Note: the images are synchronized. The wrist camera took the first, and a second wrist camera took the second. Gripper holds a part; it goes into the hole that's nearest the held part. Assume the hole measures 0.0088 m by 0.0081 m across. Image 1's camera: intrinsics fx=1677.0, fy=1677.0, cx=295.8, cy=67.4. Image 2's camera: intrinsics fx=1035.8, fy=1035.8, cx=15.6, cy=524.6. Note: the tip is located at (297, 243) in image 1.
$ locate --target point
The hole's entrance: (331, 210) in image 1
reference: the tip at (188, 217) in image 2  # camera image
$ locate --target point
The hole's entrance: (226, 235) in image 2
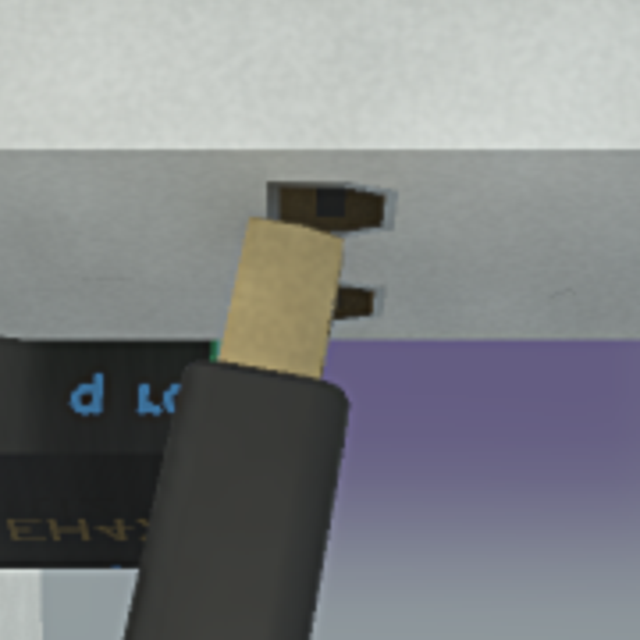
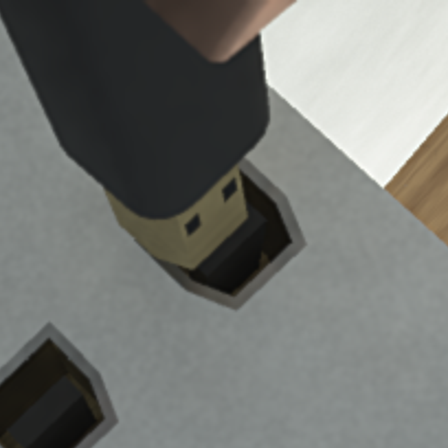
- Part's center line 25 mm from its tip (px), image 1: (233, 567)
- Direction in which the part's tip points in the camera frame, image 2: [0.30, 0.22, 0.93]
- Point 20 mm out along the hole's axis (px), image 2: (232, 112)
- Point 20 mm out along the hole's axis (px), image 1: (334, 467)
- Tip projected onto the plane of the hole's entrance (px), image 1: (297, 218)
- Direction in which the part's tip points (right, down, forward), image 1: [0.18, -0.86, 0.47]

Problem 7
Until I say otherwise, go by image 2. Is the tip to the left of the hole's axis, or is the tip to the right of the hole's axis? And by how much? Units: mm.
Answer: Left, 3 mm

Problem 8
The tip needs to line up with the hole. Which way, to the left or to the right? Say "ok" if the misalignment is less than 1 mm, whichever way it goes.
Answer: Right
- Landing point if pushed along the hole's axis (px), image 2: (188, 227)

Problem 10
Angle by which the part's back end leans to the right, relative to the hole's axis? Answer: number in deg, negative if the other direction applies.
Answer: -7

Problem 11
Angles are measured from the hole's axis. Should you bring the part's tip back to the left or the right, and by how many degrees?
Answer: The left, 7°

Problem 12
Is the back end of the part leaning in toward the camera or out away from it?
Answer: away

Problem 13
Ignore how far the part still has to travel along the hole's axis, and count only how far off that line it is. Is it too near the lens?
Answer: No

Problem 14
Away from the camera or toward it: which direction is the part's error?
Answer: Away from the camera.
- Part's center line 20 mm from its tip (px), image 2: (138, 49)
